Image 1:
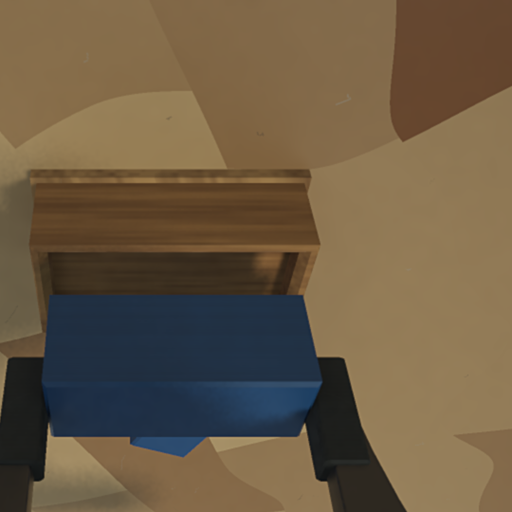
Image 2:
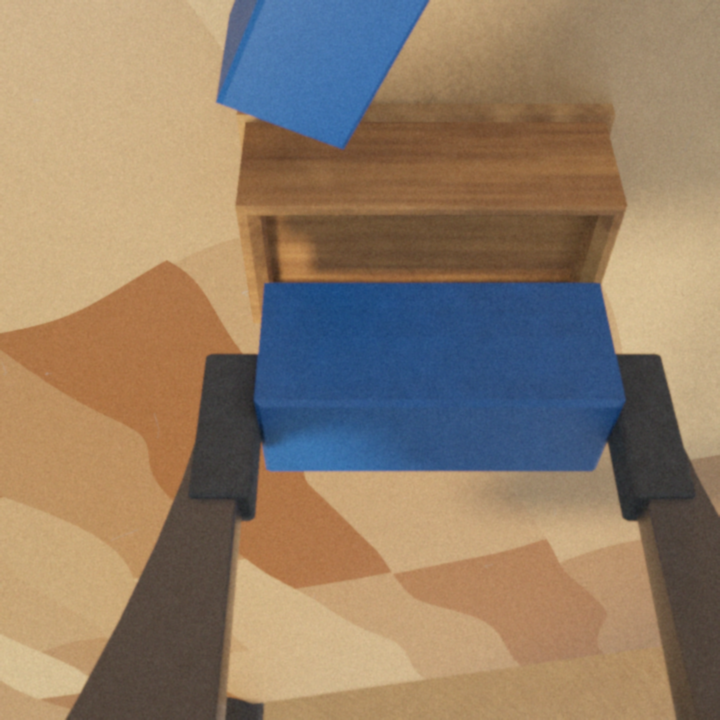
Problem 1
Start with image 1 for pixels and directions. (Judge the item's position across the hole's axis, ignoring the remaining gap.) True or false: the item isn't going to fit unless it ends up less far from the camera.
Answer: False
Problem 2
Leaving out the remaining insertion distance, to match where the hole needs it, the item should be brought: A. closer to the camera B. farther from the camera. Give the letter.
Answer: B
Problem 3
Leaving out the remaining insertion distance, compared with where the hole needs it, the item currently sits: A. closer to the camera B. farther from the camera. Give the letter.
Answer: A
